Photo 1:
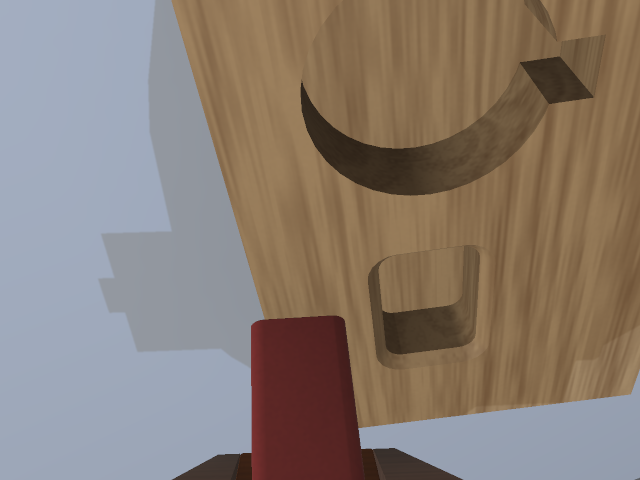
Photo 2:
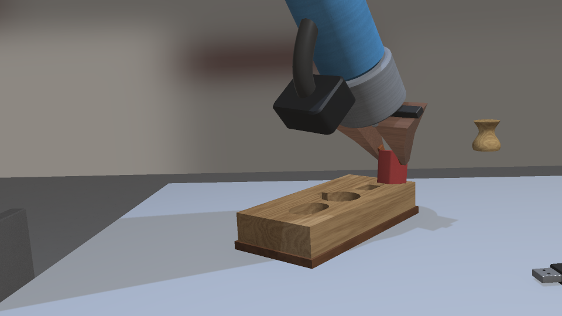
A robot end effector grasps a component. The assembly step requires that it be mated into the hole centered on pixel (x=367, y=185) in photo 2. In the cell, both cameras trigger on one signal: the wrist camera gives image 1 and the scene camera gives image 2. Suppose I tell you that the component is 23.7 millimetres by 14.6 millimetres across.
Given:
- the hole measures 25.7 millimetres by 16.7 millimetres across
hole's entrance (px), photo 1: (432, 313)
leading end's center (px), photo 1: (299, 356)
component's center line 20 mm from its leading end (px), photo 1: (306, 477)
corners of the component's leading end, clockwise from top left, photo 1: (249, 320), (345, 314), (339, 386), (259, 392)
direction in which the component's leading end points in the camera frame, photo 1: [-0.08, -0.76, 0.65]
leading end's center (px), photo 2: (391, 182)
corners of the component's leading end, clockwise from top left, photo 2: (375, 182), (393, 181), (407, 183), (390, 184)
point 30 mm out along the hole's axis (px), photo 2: (366, 151)
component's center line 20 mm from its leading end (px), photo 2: (393, 159)
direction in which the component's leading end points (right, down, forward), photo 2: [-0.04, 1.00, 0.06]
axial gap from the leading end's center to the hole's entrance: 5.2 mm
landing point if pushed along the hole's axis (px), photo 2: (391, 188)
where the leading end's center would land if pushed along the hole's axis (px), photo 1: (298, 332)

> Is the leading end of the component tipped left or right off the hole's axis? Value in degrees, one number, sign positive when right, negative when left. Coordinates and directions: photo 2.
-4.0

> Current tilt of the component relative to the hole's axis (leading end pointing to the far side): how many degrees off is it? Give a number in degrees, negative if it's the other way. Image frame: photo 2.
-7.4

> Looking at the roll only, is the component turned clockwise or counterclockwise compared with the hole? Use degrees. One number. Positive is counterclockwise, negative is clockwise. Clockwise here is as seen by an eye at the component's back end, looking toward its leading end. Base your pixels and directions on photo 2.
-7.7

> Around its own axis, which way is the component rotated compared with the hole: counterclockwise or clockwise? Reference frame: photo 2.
clockwise

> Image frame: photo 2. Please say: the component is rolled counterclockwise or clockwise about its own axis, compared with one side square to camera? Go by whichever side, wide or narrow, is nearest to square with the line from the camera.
clockwise

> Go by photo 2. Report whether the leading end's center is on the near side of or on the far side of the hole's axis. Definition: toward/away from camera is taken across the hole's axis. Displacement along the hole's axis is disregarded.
near side

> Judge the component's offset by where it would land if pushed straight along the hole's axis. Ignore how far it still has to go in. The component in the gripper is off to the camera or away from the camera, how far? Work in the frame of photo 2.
To the camera, 11.4 mm.
